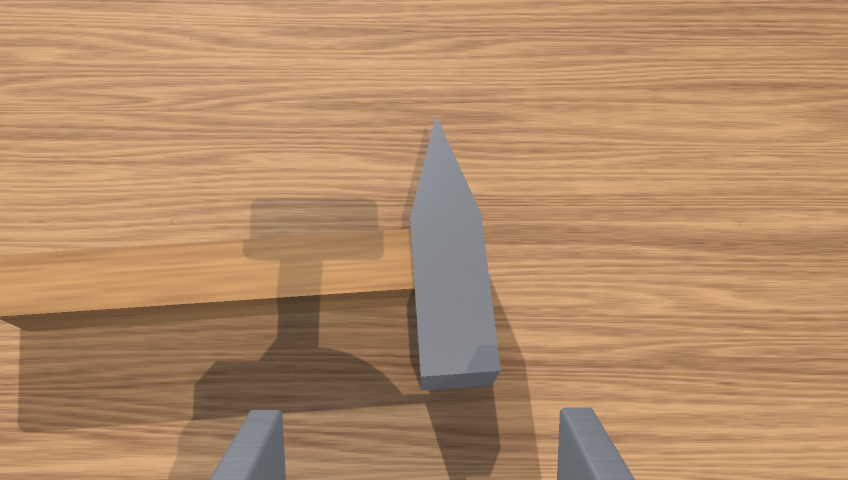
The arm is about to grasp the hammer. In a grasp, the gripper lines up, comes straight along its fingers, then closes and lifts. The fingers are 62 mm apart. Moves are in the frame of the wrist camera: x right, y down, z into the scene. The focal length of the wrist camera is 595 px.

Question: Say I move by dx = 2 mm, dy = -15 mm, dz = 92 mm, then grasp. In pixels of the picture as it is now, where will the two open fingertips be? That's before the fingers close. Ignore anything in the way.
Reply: (346, 327) and (508, 325)

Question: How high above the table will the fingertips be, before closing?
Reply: 19 mm

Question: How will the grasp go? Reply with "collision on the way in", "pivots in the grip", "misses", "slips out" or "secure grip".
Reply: secure grip

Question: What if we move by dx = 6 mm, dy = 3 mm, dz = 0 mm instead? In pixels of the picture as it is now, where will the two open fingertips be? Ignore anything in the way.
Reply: (313, 464) and (584, 462)

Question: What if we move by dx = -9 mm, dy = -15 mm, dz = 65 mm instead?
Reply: (305, 336) and (488, 335)

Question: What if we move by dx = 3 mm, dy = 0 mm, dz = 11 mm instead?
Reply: (309, 433) and (560, 432)
